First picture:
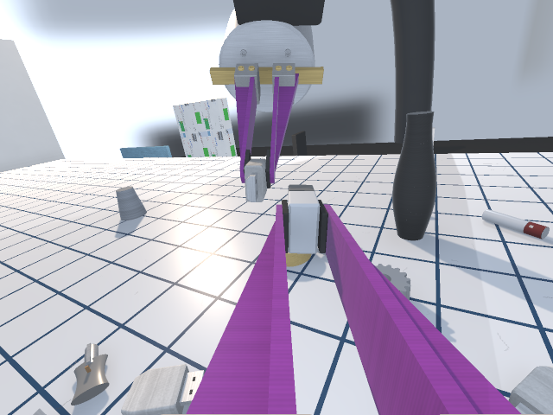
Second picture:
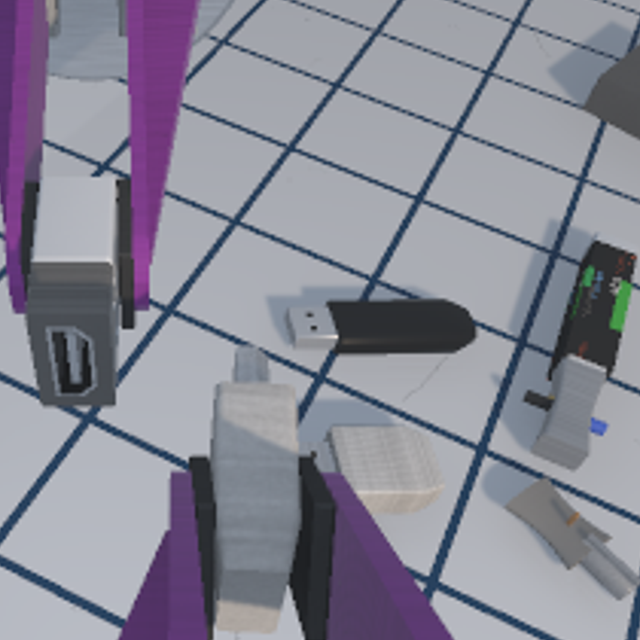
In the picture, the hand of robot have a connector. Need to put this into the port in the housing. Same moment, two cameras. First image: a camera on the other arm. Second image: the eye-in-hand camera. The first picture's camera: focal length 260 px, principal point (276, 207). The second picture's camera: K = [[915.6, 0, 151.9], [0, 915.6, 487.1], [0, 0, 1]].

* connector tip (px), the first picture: (250, 189)
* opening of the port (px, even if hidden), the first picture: (300, 205)
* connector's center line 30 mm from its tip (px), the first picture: (259, 174)
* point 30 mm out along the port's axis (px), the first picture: (297, 189)
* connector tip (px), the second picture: (248, 379)
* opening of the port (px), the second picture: (73, 363)
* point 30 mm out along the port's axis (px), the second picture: (60, 541)
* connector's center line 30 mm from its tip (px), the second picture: (250, 569)
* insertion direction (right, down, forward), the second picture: [0.01, -0.85, 0.53]
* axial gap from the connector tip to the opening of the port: 8 mm
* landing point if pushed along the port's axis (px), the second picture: (246, 337)
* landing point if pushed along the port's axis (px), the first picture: (248, 193)
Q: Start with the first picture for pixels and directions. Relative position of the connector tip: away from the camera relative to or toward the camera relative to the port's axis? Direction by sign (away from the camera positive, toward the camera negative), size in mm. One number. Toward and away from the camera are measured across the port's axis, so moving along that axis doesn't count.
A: -2
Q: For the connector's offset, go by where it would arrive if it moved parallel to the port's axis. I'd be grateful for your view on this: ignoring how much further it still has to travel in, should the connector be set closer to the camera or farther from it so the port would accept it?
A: farther
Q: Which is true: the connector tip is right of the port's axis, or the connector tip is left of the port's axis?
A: left
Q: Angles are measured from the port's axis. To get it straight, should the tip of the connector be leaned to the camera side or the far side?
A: Lean it 3° to the camera side.
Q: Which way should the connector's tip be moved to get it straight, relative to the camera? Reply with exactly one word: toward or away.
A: toward
